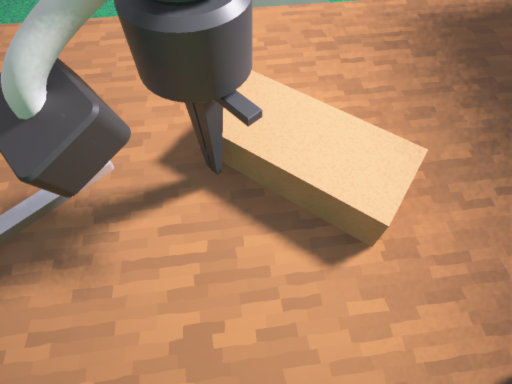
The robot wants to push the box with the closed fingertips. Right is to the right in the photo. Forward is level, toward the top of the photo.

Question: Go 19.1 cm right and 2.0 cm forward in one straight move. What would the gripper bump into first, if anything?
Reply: The box
